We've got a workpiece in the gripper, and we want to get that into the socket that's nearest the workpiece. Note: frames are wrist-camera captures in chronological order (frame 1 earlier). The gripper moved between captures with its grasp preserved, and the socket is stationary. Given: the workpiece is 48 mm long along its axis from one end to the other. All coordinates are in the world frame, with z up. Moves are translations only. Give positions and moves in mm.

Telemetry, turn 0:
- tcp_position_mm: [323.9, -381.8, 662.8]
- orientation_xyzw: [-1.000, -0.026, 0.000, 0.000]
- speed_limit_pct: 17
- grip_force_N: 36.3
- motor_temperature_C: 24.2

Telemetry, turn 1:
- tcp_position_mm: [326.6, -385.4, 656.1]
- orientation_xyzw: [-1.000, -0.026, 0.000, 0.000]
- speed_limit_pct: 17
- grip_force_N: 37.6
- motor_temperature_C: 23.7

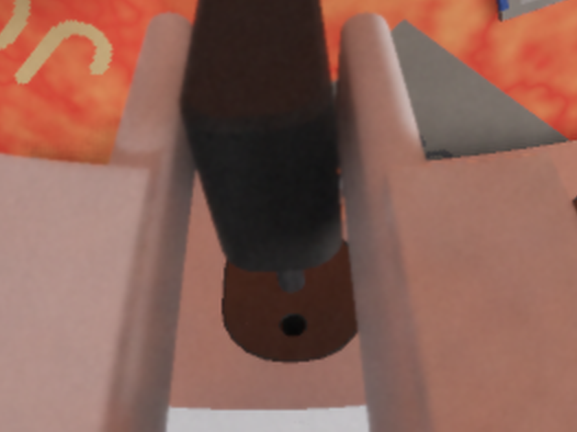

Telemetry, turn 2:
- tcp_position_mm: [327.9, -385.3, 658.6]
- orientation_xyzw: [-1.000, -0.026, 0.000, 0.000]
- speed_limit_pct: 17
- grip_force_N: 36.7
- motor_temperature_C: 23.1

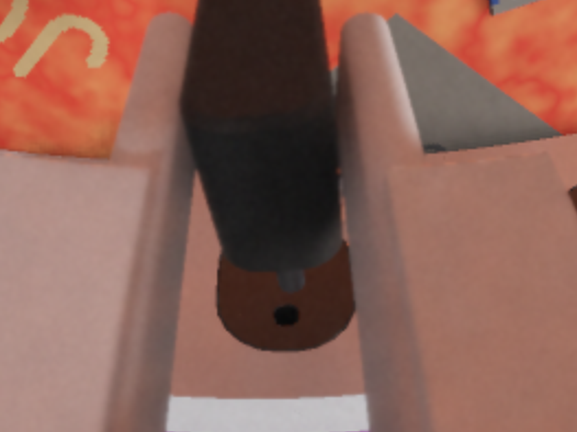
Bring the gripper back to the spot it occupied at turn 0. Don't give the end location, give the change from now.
[-4.0, 3.5, 4.2]
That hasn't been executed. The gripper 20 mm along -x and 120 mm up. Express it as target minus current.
[-20.0, 0.0, 120.0]
